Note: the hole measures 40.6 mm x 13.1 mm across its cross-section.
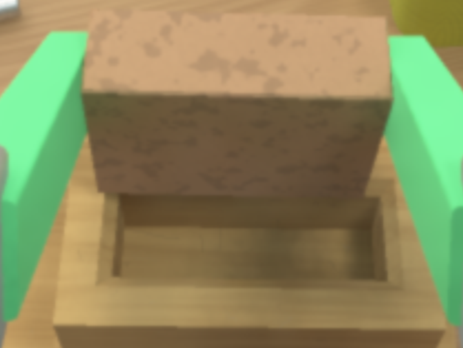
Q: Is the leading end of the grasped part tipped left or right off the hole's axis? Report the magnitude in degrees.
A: left, 1 deg

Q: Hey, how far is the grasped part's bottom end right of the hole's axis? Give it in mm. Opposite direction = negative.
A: -3.3

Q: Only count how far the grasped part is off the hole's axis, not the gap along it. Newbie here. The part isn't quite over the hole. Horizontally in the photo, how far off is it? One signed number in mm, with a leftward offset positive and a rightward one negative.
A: +3.3 mm

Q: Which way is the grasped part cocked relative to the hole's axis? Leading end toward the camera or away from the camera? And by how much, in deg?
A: away, 1 deg

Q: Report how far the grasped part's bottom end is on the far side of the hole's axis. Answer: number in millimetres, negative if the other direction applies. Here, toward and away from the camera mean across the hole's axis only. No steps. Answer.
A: 10.4
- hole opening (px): (250, 230)
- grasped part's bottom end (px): (231, 157)
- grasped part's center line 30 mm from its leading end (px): (238, 60)
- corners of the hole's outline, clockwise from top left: (118, 186), (382, 190), (389, 276), (110, 272)
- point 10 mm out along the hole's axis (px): (252, 202)
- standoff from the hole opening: 2.2 mm
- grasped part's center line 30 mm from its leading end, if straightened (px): (234, 56)
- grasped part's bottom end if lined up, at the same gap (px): (251, 224)
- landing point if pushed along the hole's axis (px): (231, 164)
